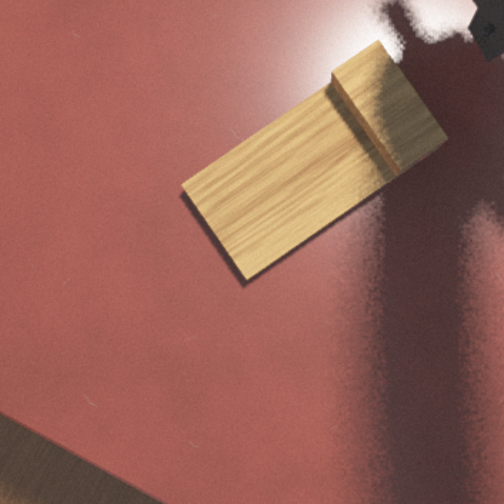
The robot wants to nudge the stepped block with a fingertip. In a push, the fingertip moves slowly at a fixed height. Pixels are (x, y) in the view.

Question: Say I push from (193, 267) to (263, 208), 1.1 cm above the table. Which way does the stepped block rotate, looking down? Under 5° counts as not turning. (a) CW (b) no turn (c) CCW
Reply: b
